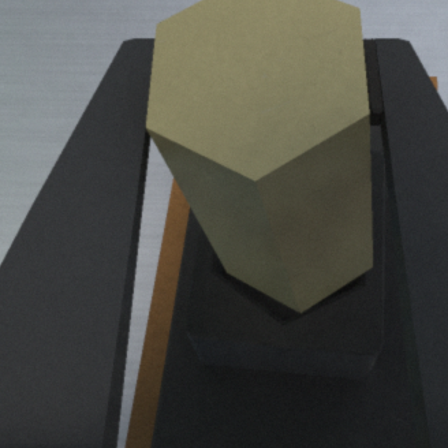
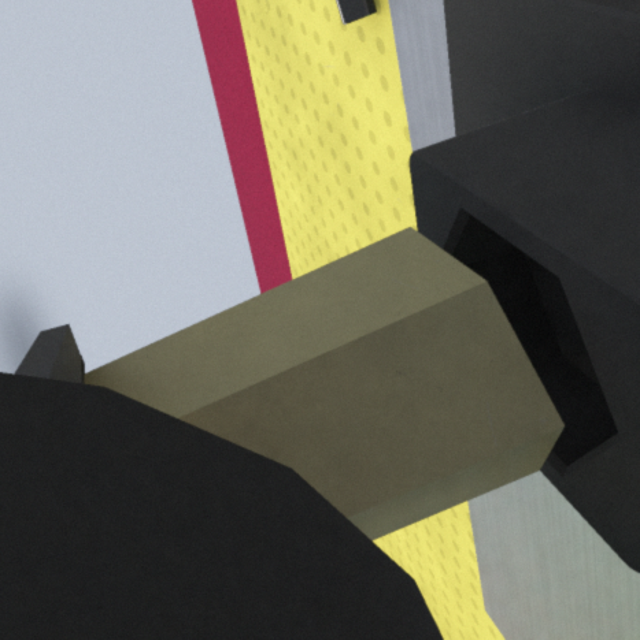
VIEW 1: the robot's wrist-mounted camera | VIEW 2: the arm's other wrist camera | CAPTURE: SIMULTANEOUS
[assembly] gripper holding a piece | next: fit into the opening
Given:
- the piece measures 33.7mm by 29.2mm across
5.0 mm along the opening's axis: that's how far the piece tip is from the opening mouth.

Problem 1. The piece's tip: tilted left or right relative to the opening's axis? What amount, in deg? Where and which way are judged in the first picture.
right, 6 degrees
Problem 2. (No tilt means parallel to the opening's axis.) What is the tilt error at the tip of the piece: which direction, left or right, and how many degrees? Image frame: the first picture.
Right, 6°
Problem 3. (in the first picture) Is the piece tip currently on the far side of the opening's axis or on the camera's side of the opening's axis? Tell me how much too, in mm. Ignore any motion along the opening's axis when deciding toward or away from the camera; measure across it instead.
camera's side, 0.1 mm
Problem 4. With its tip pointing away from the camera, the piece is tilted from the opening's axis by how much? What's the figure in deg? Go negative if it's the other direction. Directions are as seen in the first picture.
0
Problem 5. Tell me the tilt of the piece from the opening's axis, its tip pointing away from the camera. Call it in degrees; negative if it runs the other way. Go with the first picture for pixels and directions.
0
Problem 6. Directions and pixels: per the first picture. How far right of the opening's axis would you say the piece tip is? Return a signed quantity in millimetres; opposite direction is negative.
1.5
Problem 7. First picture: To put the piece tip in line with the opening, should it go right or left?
left
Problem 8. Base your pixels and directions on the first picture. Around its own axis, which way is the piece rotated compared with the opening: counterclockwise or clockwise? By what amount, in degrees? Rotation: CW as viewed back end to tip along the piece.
counterclockwise, 6 degrees
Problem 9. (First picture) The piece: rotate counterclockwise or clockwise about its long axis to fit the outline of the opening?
clockwise
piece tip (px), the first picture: (298, 229)
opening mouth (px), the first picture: (290, 236)
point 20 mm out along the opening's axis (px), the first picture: (291, 200)
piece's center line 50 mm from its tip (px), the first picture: (267, 110)
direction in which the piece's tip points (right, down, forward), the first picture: [0.13, 0.55, 0.82]
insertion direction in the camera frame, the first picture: [0.02, 0.55, 0.83]
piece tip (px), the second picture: (473, 345)
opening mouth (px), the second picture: (511, 341)
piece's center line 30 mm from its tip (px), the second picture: (256, 440)
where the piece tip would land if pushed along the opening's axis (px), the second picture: (511, 332)
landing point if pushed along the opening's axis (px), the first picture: (298, 237)
